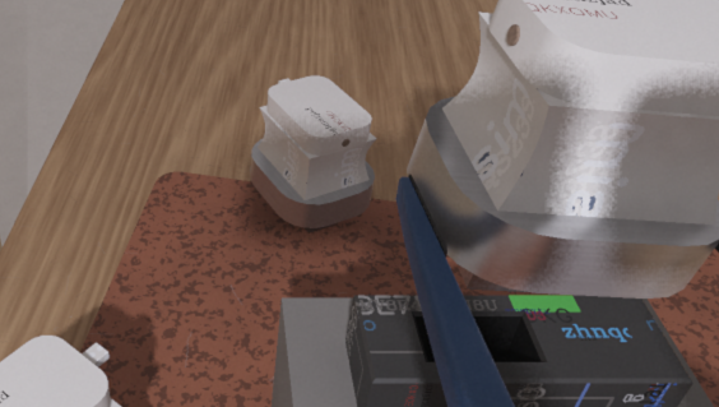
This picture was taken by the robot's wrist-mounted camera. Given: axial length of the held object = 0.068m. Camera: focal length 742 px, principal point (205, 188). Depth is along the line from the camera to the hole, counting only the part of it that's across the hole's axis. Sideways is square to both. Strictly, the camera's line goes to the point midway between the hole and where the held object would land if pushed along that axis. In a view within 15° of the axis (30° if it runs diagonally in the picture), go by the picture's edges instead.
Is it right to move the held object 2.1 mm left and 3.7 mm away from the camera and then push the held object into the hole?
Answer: No. Swing the held object's tail end 6 degrees left and 4 degrees towards the camera, pivoting on its tip. Roll it 3 degrees clockwise, as seen from its tail end. Then make that move, and slide it straight in.

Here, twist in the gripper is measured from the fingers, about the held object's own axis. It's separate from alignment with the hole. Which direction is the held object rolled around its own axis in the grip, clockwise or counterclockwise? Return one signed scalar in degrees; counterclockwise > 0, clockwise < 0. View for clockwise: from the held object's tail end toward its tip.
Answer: 3
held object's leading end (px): (509, 274)
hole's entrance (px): (477, 335)
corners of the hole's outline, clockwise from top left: (415, 313), (522, 313), (542, 359), (428, 359)
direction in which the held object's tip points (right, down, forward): [-0.12, 0.77, 0.62]
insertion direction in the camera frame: [0.00, 0.77, 0.63]
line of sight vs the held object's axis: 53 degrees
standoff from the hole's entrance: 28.1 mm
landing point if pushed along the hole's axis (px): (481, 348)
